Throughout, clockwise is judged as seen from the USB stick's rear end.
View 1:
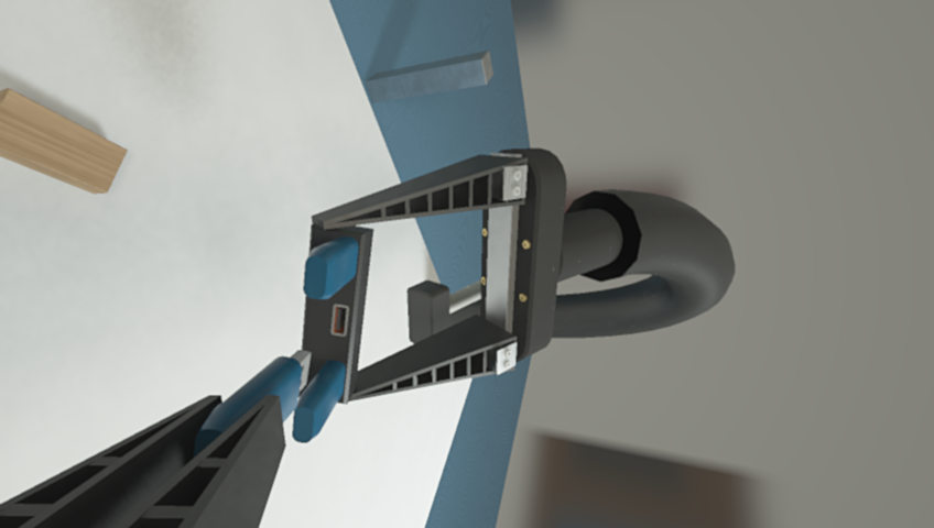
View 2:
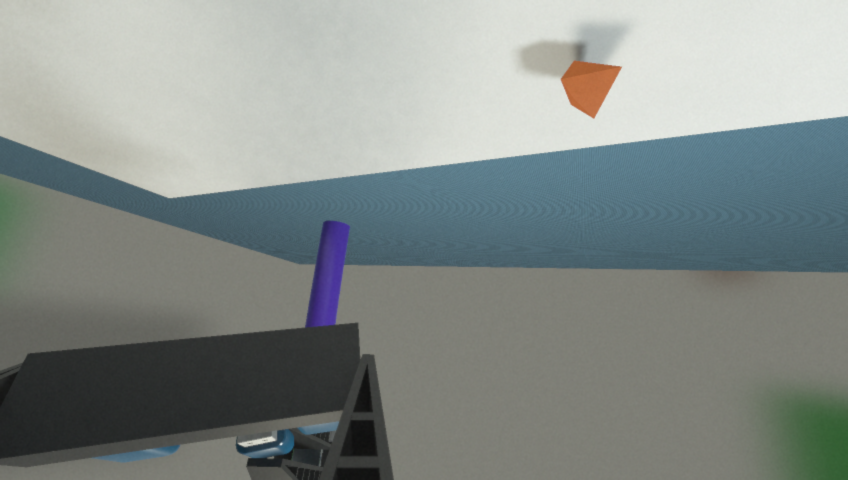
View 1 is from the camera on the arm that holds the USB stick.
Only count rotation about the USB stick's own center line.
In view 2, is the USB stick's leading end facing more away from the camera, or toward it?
toward

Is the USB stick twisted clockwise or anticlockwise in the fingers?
clockwise
